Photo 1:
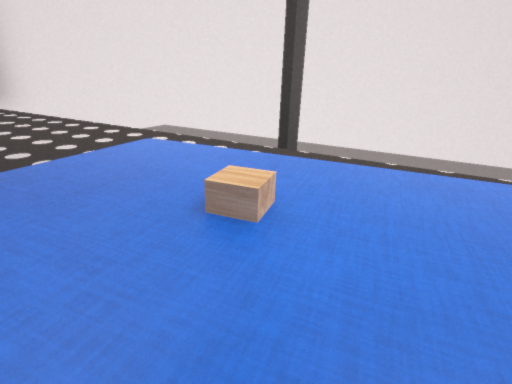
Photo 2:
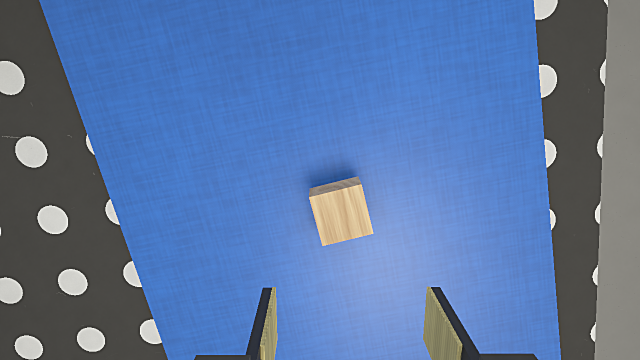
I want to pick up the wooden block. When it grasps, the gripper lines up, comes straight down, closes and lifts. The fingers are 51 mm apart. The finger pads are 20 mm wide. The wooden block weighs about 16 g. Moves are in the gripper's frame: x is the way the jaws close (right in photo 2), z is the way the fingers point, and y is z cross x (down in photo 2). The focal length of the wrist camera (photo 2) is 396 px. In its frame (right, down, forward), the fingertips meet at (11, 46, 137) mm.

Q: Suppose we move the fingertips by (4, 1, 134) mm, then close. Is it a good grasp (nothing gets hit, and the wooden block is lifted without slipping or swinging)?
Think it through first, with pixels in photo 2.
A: Open fingertips: (301, 201) and (377, 201)
Their height above the table: 13 mm
Way in: clear.
The fingers overlap it by 9 mm from their tips.
Width at the pads: 39 mm
Once gripped, the pads press on it about 5° from head-on.
Weight: about 16 g
Center of mass: (340, 210), 7 mm horizontally from the middle of where it's gripped
The pads can hold that.
Answer: Yes

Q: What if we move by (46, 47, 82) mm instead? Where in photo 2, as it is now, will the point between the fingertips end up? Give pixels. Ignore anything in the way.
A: (416, 305)

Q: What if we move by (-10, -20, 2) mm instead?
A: (321, 258)
